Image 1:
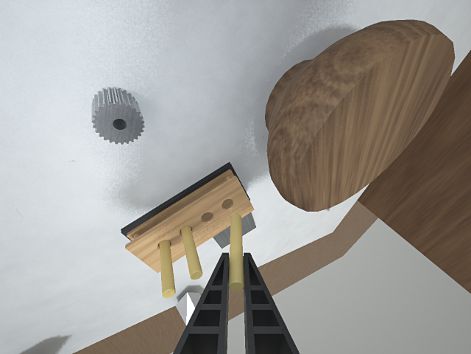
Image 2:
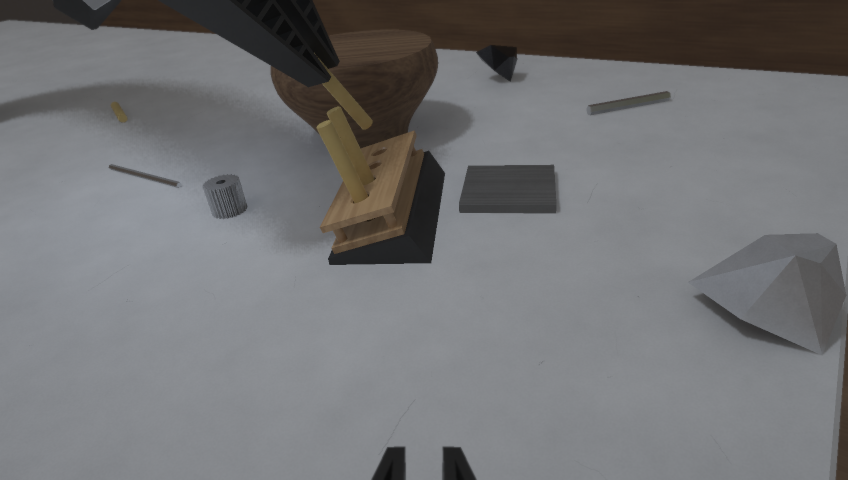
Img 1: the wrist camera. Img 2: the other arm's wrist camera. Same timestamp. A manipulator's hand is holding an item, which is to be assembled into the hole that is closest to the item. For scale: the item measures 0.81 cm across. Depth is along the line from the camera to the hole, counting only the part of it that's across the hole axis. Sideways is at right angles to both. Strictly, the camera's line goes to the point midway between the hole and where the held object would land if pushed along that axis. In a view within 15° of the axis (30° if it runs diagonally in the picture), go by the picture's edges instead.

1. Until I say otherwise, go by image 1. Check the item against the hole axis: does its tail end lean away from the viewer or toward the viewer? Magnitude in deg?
10° toward

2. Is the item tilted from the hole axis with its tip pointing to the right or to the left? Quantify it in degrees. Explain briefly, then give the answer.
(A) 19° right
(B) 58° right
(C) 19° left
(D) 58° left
Tip at (236, 217)
50 mm back along its center line: (236, 275)
If it were straight, that would be at (268, 271)
The difference has a component of 30.0 px to the left
At about 1.86 px/mm, that's 30.0 / 1.86 = 16.1 mm
Its tail end leans asin(16.1 / 50) = 19° that way, so its tip points to the right
Answer: A
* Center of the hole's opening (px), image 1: (228, 204)
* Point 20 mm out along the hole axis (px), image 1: (236, 219)
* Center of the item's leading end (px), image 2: (367, 125)
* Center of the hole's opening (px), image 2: (379, 151)
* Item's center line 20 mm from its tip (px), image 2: (347, 101)
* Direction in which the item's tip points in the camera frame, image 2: [0.52, 0.54, 0.66]
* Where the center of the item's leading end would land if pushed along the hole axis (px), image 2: (379, 151)
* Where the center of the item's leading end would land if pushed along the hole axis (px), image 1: (228, 204)
